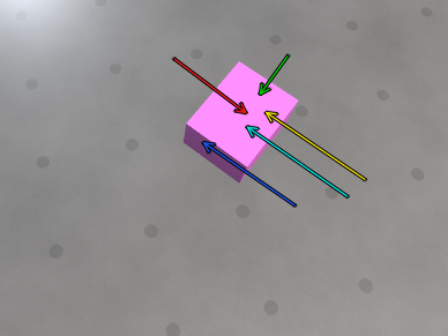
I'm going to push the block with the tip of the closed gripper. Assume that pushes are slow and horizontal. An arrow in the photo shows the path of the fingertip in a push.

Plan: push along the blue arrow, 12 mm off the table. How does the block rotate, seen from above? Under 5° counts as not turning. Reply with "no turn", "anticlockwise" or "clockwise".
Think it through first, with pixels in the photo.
The push goes from (294, 205) to (204, 142).
In the photo, it goes mostly left.
The center of mass is at (239, 122).
The push's line passes below the center of mass.
Pushing left, below the center of mass, turns it clockwise.
Answer: clockwise
